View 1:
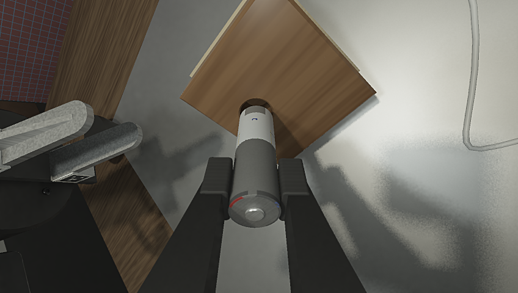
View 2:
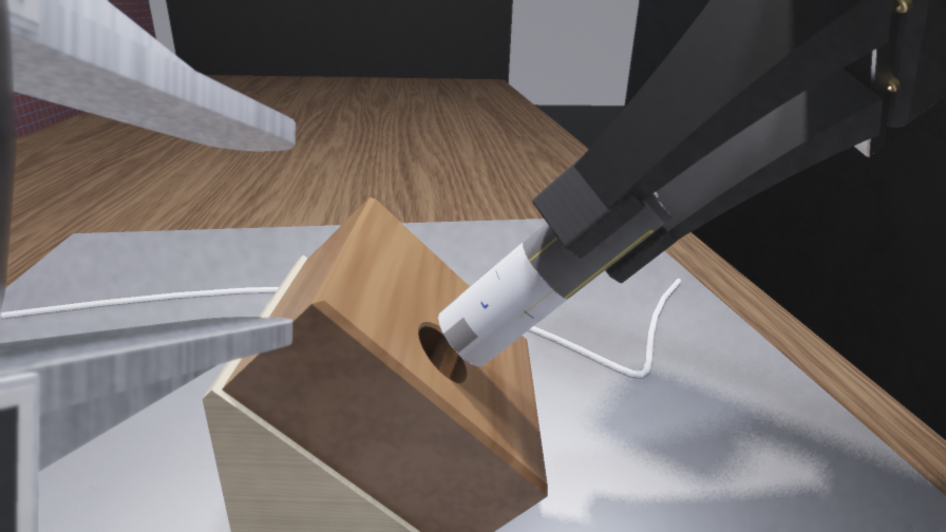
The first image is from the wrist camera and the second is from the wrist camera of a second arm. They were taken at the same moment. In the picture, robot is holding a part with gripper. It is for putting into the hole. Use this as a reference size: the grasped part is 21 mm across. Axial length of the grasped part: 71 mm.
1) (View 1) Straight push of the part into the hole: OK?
Yes. It's lined up and straight, so guide it straight in.

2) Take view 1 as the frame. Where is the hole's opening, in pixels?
(256, 114)

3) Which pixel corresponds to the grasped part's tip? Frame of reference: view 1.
(256, 120)

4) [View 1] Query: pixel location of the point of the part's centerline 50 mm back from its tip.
(255, 176)

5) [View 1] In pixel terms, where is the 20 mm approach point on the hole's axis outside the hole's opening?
(256, 131)

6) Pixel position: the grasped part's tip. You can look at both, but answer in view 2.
(462, 338)

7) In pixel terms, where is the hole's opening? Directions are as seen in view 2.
(445, 352)

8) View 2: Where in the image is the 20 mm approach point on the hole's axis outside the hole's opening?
(492, 313)

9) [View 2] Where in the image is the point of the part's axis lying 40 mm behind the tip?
(561, 257)

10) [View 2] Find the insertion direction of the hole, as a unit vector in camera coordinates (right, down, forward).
[-0.72, 0.62, 0.30]

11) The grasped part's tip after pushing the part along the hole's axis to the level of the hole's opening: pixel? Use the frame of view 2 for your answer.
(445, 352)

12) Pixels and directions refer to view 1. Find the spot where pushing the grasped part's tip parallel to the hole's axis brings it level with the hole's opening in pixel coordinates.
(256, 114)

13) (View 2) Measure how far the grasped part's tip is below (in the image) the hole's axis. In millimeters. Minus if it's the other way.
0
